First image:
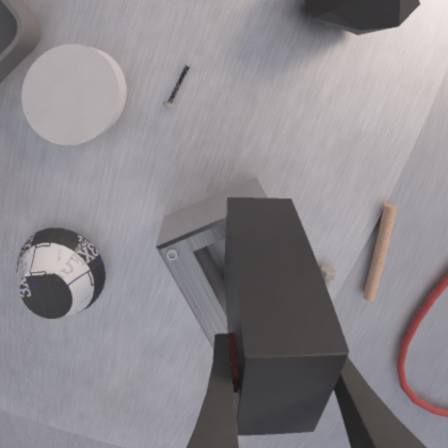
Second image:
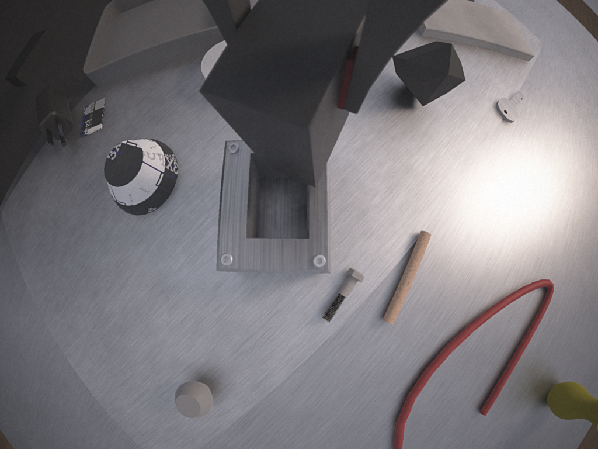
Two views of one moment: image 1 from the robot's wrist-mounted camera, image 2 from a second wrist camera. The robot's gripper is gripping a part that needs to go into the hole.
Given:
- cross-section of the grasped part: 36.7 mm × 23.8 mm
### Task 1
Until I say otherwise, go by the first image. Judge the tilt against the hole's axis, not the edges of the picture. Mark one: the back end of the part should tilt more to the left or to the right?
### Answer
right

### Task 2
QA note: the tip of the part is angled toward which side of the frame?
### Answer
Right

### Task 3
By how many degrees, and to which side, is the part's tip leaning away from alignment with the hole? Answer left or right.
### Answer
3 degrees, right

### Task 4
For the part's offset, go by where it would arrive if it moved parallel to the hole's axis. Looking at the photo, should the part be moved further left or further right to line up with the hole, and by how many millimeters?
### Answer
Further left, 9.7 mm

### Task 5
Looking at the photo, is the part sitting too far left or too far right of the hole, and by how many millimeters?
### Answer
Too far right, 9.7 mm

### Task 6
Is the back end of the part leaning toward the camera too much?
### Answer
No

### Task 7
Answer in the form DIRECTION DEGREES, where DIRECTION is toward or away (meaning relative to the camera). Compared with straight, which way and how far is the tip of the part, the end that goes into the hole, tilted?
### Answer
toward 10

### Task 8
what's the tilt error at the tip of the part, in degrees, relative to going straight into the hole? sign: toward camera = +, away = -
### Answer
+10°

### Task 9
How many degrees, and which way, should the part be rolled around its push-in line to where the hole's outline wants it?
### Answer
24° counterclockwise.

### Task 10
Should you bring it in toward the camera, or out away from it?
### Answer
Out away from it
